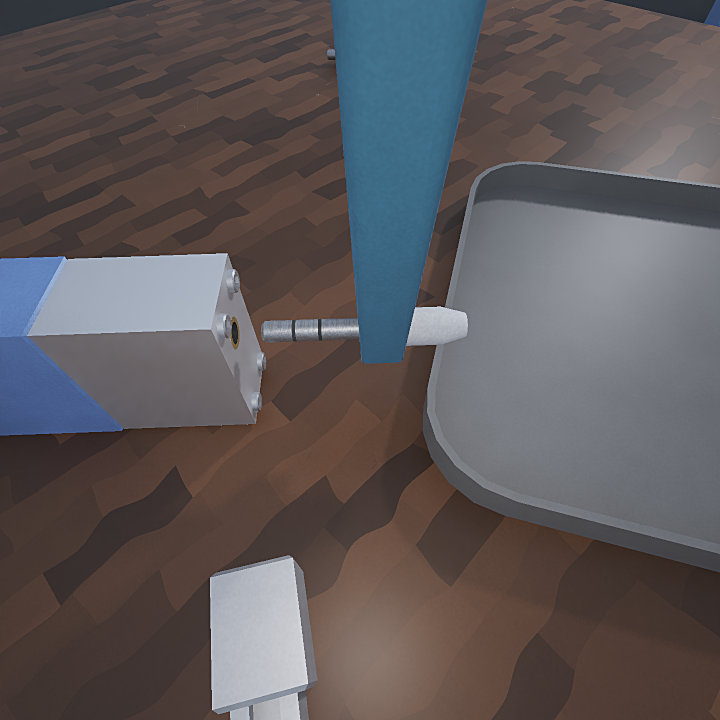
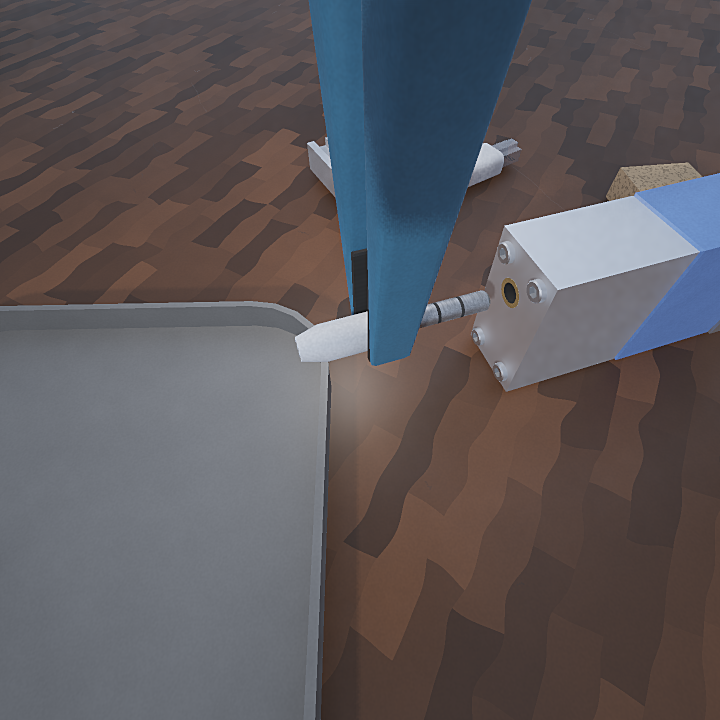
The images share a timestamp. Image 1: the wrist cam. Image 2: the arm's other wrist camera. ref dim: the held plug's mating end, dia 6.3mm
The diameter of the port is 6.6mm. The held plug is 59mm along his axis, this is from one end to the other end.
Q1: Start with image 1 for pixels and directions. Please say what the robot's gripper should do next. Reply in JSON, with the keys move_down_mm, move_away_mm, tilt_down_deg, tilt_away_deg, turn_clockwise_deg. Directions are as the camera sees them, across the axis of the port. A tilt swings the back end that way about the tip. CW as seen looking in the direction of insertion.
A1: {"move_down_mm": 0.1, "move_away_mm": -0.1, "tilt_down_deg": 0, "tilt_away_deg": 0, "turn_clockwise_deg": 0}
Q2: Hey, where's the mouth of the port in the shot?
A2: (234, 333)
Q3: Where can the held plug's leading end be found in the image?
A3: (262, 331)
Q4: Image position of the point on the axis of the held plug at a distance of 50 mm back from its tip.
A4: (432, 326)
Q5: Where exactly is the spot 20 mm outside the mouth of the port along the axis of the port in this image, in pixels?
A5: (303, 330)
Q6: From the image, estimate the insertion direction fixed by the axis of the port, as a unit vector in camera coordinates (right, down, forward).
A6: [-1.00, 0.04, -0.01]
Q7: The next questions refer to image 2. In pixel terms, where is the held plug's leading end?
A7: (486, 299)
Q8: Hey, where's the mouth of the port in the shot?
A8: (509, 293)
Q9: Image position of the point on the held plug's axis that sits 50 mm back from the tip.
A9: (329, 341)
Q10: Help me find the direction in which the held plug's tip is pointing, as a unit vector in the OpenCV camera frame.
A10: [0.95, -0.26, 0.16]
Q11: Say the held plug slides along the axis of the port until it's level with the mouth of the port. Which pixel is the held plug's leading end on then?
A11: (510, 293)
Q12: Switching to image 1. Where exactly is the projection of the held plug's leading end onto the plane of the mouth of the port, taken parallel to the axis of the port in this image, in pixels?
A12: (234, 332)
